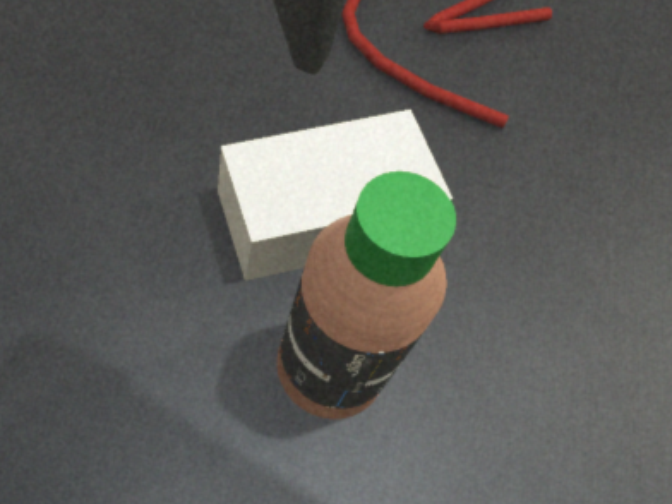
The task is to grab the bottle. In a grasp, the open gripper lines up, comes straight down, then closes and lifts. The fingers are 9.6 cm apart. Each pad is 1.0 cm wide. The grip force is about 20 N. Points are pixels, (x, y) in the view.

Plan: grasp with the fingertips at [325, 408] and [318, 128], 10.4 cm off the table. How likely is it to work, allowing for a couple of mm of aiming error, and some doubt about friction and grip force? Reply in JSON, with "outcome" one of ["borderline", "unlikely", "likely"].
{"outcome": "unlikely"}
